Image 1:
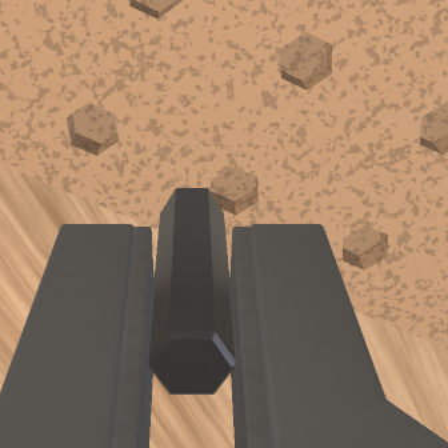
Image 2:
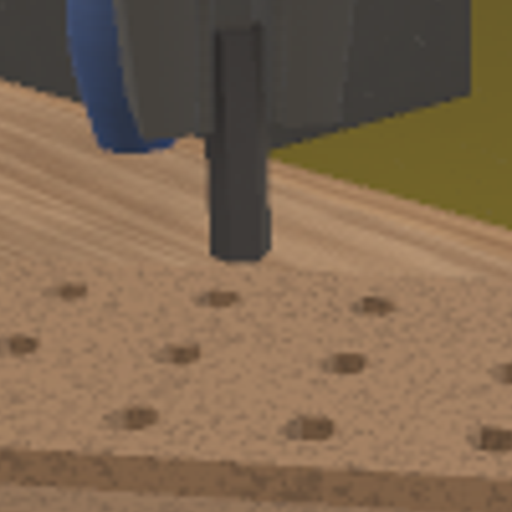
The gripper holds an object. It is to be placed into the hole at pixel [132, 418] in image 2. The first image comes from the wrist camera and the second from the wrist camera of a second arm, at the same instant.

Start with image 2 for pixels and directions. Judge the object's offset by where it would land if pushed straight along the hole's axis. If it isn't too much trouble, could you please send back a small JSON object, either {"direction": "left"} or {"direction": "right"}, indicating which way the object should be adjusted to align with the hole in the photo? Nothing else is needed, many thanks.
{"direction": "left"}
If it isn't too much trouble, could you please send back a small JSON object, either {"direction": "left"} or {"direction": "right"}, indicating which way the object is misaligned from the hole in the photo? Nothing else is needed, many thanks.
{"direction": "right"}
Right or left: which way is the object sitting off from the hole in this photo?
right
